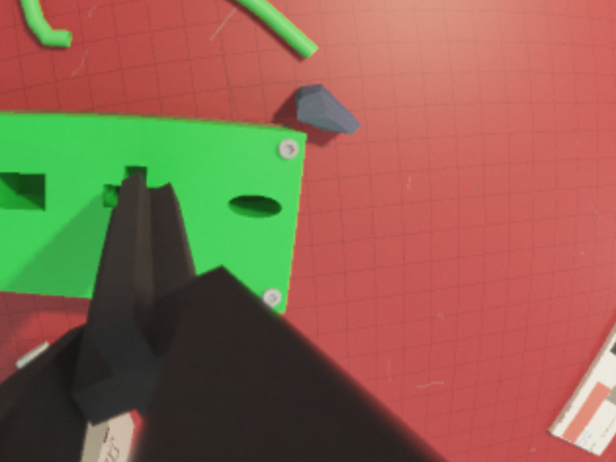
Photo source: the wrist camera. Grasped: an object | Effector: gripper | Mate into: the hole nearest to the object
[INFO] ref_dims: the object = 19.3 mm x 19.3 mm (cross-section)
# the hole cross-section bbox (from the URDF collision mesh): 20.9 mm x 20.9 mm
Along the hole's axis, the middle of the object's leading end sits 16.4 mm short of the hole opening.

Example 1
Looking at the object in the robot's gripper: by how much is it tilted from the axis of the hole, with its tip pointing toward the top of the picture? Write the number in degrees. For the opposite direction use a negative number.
4

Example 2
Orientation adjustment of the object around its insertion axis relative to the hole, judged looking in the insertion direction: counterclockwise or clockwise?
clockwise

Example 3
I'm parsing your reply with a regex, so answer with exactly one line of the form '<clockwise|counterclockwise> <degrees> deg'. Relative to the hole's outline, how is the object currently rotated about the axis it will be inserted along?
counterclockwise 28 deg

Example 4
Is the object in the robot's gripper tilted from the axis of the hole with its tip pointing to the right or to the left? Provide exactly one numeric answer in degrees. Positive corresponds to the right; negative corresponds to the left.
-5

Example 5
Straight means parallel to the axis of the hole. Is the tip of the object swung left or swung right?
It's swung left.

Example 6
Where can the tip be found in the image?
[145, 204]

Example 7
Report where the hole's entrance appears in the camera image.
[134, 197]

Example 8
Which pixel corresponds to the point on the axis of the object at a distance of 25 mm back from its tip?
[145, 227]

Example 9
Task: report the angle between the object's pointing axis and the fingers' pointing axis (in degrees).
8

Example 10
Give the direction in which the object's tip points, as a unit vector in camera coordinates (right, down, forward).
[-0.09, -0.38, 0.92]

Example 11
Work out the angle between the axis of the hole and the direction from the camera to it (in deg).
12

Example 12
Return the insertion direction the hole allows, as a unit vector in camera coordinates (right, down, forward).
[0.01, -0.31, 0.95]

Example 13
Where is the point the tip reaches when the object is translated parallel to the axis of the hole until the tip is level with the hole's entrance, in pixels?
[150, 195]

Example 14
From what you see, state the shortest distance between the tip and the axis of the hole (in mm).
5.3
